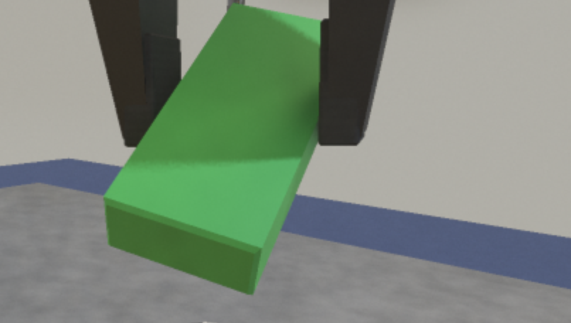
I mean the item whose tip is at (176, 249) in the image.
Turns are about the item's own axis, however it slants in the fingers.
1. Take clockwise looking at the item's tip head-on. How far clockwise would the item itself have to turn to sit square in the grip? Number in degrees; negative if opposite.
-13

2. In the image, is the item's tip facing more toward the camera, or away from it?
Toward

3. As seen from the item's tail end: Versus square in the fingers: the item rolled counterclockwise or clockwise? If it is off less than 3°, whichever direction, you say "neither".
Counterclockwise

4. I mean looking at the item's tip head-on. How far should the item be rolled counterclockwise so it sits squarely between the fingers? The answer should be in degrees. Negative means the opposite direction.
+13
